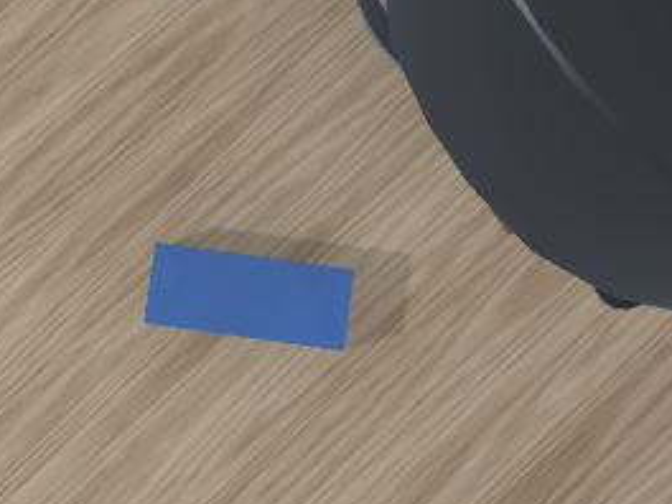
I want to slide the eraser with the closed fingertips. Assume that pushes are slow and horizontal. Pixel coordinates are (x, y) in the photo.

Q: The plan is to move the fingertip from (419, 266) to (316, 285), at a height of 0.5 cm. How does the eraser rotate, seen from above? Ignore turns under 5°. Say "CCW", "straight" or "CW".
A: straight
